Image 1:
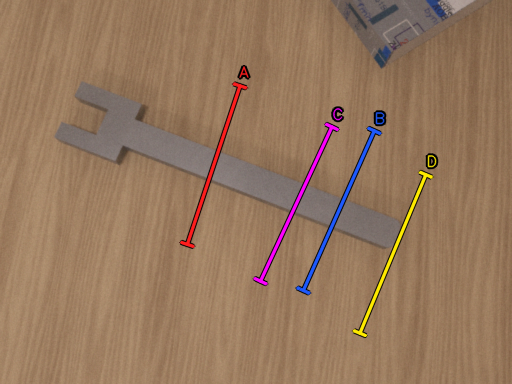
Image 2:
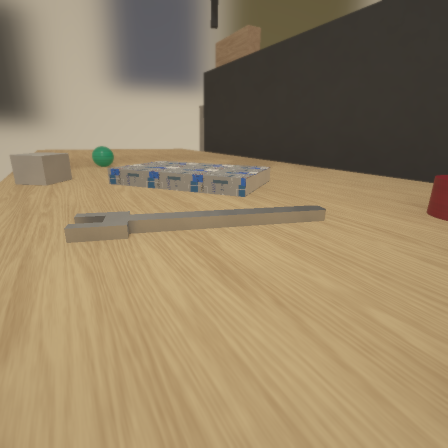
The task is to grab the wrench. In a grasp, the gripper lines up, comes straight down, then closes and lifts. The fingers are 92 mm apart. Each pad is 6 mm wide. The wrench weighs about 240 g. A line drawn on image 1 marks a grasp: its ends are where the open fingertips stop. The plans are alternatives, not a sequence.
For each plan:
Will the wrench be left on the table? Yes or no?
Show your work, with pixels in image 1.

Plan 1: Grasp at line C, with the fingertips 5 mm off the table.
Open fingertips: [260, 281] and [331, 126]
Way in: clear.
The fingers overlap it by 4 mm from their tips.
Width at the pads: 15 mm
Once gripped, the pads press on it head-on.
Weight: about 240 g
Center of mass: [214, 166], 48 mm horizontally from the middle of where it's gripped
The pads can hold that.
Answer: No

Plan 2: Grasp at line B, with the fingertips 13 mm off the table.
Open fingertips: [303, 290] and [374, 130]
Way in: clear.
Between the pads: nothing. They close 4 mm short of it.
Answer: Yes
